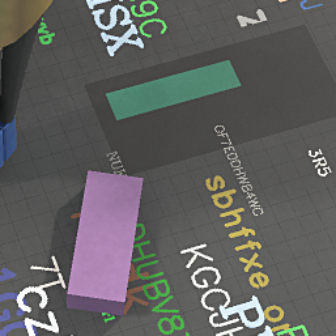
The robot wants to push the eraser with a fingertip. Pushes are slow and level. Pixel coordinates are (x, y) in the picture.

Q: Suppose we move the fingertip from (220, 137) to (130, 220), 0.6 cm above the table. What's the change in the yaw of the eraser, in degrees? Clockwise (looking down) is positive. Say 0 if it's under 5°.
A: -25
